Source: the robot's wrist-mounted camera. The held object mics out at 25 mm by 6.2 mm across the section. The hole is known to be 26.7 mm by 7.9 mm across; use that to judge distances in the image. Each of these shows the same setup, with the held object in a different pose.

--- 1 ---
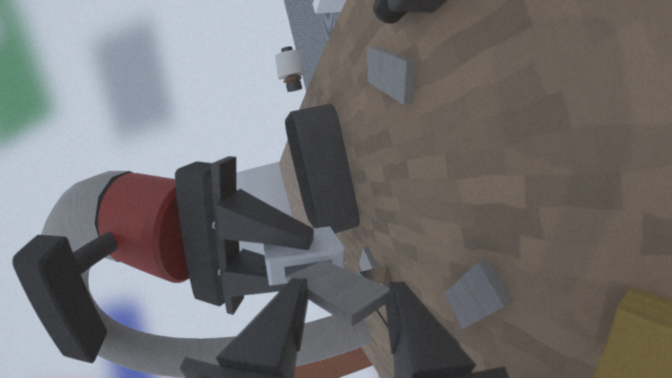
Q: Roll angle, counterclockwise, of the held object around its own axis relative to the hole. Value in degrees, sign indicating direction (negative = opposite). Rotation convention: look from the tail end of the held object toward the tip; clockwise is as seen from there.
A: 0.0
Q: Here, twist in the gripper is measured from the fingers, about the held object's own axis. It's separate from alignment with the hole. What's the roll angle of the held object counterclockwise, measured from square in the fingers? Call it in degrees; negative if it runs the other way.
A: +6.9
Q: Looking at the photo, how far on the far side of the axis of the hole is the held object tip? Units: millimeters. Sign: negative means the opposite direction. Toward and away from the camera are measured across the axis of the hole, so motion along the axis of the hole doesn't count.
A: -2
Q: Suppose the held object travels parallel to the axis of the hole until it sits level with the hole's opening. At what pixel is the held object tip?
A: (304, 267)
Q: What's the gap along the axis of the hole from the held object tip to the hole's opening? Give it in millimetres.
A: 6 mm

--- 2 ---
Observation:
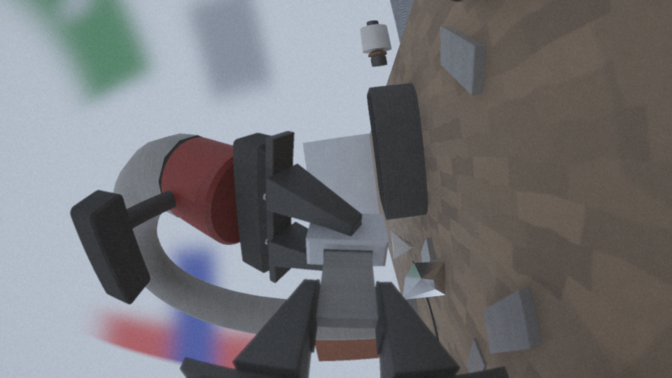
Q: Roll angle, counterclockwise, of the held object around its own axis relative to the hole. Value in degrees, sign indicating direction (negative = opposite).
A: 0.0
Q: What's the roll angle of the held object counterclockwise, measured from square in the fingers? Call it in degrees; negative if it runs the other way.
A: 0.0
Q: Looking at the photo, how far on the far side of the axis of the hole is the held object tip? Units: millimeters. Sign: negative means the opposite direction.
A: 0
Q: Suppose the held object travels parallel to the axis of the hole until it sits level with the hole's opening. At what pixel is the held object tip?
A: (347, 255)
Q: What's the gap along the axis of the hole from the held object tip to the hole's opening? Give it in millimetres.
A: 1 mm

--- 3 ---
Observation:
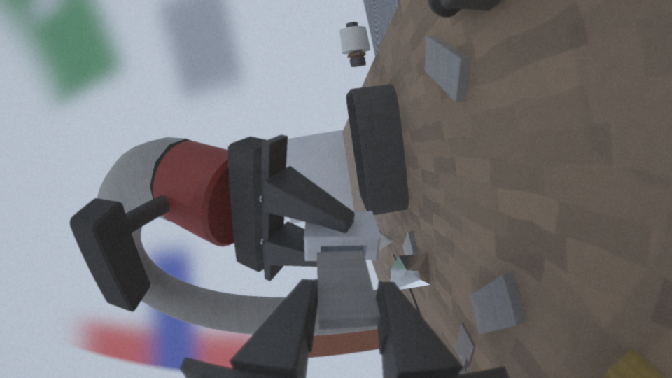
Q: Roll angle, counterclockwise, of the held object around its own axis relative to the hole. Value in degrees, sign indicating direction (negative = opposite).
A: +0.9
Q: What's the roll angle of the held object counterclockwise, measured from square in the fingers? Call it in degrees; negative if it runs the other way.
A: 0.0
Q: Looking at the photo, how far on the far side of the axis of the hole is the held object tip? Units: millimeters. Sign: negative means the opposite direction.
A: -5
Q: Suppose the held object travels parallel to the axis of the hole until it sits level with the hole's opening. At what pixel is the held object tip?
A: (338, 244)
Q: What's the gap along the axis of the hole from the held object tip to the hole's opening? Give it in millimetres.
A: 11 mm
